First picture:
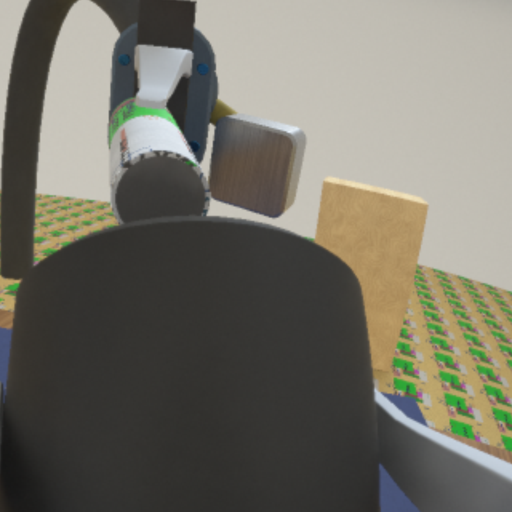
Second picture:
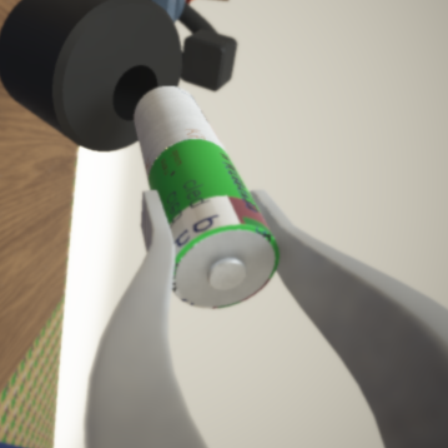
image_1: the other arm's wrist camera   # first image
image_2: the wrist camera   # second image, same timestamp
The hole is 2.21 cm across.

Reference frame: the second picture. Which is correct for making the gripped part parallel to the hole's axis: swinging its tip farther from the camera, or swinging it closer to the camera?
Closer
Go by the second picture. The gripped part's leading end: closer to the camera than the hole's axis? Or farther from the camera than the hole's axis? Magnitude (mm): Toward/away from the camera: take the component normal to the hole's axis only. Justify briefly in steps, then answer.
The second picture: tip at [166, 116], hole at [136, 93]
The first picture: tip at [160, 199], hole at [157, 292]
Let g be the gap along the axis, d the offset away from the second picture's camera, and s the offset downward in the second picture
s ≈ 2.6 mm
In the second picture it looks 11.9 mm out along the axis: 0.71 g + 0.7 d - 0.01 s = 11.9
In the first picture it looks 19.3 mm out along the axis: 0.9 g + 0.41 d - 0.16 s = 19.3
Solving: g = 26.3 mm, d = -9.6 mm
Final answer: 9.6 mm closer
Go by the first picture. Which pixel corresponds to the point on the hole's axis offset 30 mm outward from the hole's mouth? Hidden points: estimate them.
[153, 155]
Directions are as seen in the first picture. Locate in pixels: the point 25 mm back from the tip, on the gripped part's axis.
[152, 165]
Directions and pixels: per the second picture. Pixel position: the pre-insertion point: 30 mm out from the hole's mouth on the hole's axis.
[194, 121]
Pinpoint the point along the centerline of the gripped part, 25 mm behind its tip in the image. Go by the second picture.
[181, 153]
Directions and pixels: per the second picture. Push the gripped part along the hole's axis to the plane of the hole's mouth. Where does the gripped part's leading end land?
[116, 91]
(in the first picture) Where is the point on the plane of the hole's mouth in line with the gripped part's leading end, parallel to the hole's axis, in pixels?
[163, 315]
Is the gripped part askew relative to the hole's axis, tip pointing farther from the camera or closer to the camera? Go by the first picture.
Closer
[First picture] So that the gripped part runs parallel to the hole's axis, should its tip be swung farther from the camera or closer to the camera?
Farther
